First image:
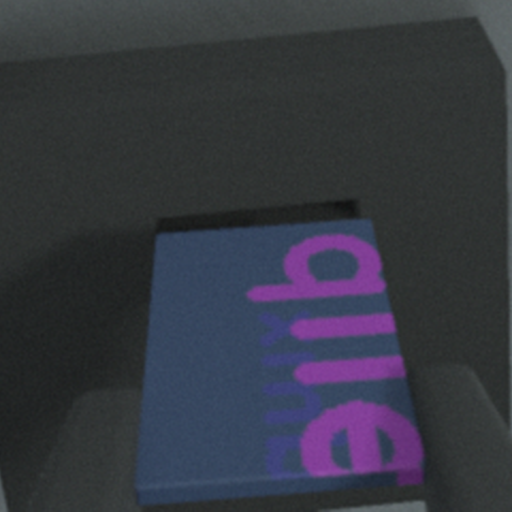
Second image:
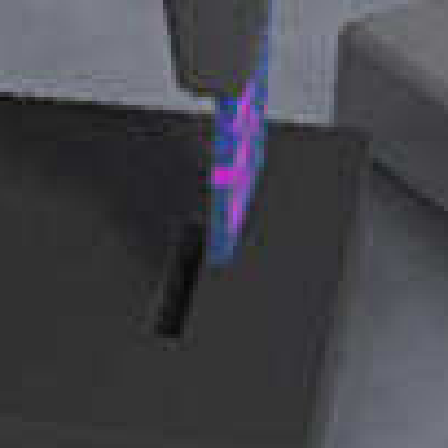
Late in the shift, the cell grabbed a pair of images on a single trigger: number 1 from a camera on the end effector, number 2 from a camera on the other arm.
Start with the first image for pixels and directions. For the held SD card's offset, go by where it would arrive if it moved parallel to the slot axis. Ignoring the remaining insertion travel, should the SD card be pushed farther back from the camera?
Yes.
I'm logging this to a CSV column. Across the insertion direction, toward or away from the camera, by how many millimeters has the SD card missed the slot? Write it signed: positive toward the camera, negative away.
5.8
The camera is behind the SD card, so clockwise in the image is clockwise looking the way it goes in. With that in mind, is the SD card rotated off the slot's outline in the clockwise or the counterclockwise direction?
It's rotated off in the clockwise direction.
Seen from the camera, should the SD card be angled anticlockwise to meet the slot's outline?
Yes
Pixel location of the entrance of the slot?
(255, 221)
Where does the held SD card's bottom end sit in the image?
(264, 233)
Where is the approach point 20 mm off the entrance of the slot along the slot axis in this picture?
(262, 344)
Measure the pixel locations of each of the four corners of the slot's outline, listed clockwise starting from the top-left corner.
(154, 221), (355, 201), (356, 221), (157, 241)
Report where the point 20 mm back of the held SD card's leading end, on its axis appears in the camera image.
(273, 372)
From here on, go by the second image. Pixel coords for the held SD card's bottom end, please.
(236, 209)
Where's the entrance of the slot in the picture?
(181, 276)
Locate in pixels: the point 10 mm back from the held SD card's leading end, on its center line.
(240, 128)
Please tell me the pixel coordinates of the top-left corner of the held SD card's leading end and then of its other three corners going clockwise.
(244, 155), (263, 158), (227, 267), (207, 264)
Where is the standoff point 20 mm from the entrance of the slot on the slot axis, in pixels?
(188, 115)
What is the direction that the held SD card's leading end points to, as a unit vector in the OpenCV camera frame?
[-0.03, 0.81, 0.59]
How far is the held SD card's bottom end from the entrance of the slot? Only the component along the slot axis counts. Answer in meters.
0.0097 m
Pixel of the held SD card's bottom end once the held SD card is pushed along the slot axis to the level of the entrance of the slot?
(232, 286)
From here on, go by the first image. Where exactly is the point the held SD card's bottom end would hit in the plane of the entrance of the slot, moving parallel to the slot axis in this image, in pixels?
(260, 181)
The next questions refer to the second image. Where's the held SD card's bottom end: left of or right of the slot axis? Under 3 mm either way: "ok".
Right
